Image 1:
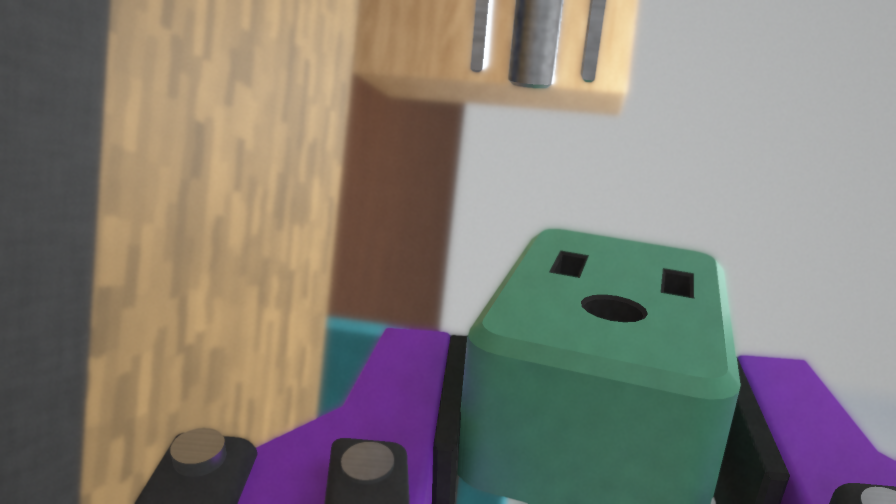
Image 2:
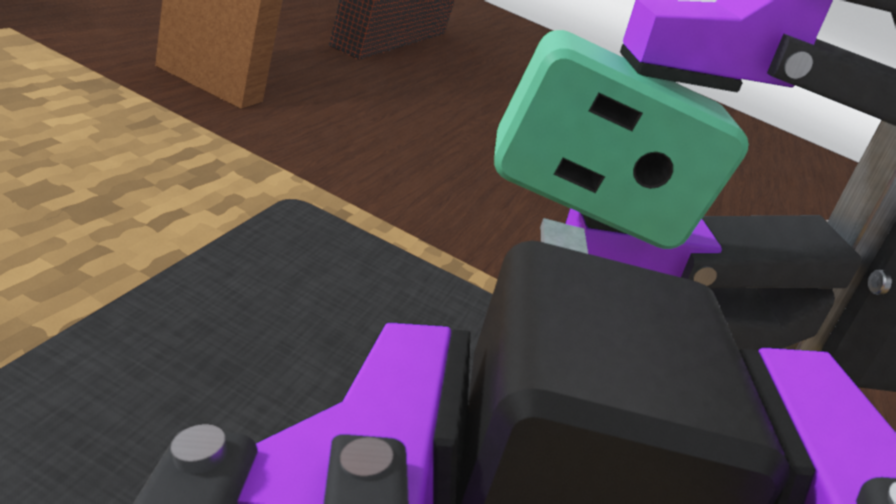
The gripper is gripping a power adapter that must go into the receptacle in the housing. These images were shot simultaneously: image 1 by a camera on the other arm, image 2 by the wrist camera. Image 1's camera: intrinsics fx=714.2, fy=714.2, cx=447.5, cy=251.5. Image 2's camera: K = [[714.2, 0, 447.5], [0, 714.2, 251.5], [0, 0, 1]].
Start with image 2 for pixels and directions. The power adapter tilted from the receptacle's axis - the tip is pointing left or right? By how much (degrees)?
0°
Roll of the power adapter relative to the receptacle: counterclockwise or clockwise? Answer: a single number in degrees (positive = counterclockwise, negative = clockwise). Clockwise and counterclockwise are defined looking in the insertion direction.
10
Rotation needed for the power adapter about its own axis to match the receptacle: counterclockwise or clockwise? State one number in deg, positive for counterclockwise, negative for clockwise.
-10
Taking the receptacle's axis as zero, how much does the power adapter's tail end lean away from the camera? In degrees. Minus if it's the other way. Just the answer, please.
0
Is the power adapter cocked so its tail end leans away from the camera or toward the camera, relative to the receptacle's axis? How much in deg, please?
0°
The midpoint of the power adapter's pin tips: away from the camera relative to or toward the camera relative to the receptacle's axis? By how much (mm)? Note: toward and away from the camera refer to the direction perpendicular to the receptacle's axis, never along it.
Away, 8.3 mm
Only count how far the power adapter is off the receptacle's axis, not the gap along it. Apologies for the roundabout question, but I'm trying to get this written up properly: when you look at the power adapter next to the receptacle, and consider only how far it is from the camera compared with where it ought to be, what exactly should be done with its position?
Move it closer to the camera
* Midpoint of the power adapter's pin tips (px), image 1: (531, 80)
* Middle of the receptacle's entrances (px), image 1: (618, 288)
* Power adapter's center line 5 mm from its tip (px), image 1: (536, 33)
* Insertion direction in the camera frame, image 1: [-0.07, 0.94, 0.34]
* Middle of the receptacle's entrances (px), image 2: (623, 156)
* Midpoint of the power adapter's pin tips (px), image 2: (581, 270)
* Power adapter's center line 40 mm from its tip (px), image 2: (606, 455)
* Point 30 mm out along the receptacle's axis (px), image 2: (649, 234)
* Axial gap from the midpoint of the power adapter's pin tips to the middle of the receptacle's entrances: 21.4 mm
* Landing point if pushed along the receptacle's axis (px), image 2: (573, 212)
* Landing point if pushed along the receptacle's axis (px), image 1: (511, 260)
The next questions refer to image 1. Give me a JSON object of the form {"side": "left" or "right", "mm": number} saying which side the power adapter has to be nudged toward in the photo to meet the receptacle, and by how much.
{"side": "right", "mm": 12.7}
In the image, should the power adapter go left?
No
